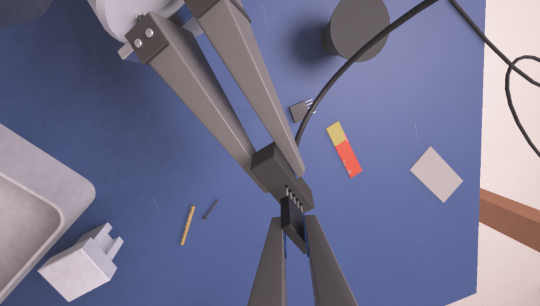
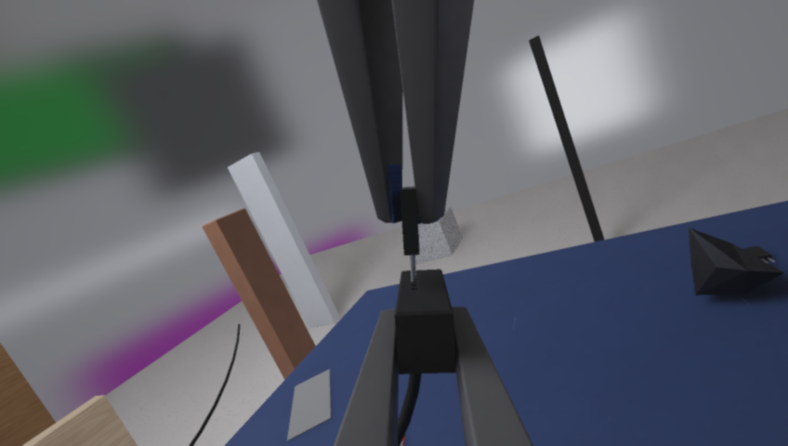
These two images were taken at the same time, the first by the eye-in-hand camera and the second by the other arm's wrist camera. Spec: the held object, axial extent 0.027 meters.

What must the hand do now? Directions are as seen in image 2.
It's lined up and straight, so push it straight in.
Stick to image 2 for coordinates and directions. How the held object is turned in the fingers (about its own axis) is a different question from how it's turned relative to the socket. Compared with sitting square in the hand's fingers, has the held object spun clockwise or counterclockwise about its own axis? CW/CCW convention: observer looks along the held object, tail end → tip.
Counterclockwise
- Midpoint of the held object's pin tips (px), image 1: [293, 198]
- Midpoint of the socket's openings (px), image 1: [293, 195]
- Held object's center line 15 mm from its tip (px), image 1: [295, 219]
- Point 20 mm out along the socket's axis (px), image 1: [295, 224]
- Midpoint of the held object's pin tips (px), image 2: [413, 274]
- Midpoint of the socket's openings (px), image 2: [414, 281]
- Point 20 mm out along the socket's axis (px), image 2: [411, 218]
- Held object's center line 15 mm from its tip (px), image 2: [410, 227]
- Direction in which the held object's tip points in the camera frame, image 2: [0.07, 0.99, 0.13]
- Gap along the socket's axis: 2.2 mm
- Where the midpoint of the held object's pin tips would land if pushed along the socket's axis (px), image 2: [414, 281]
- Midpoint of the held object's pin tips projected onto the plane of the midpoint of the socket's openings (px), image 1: [293, 195]
